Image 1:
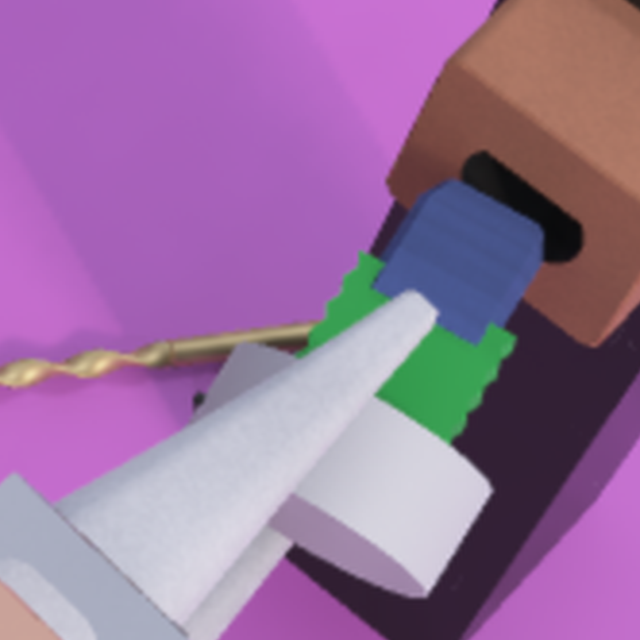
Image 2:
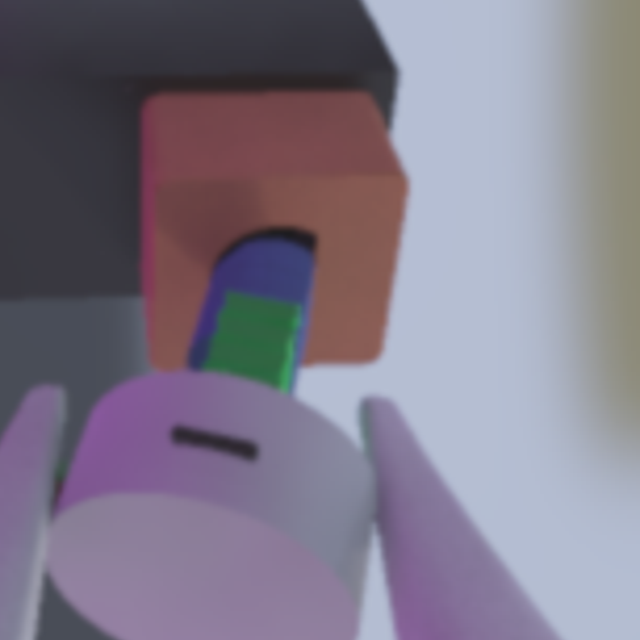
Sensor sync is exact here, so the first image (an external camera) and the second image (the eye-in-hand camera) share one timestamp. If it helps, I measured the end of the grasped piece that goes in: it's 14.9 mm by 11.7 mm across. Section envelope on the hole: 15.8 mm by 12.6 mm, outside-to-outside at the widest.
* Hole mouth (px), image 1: (521, 207)
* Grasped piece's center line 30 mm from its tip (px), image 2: (221, 499)
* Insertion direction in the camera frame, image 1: [0.69, -0.65, 0.32]
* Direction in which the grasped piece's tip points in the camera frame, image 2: [0.26, -0.63, 0.73]
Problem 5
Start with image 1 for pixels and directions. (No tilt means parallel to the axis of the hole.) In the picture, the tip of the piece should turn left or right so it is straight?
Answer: right
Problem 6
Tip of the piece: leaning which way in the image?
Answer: Left
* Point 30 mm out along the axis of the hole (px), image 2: (322, 474)
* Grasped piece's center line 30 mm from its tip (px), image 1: (347, 443)
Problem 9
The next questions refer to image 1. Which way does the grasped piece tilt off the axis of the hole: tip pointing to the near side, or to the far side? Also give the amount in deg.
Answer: Near side, 18°
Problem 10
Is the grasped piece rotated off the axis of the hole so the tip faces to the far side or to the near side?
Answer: Near side
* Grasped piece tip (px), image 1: (493, 208)
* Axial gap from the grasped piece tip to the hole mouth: 2.3 mm
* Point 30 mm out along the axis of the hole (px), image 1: (351, 386)
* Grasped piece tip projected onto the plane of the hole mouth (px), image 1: (505, 195)
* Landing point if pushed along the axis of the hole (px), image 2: (276, 264)
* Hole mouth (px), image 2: (275, 278)
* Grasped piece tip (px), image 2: (279, 276)
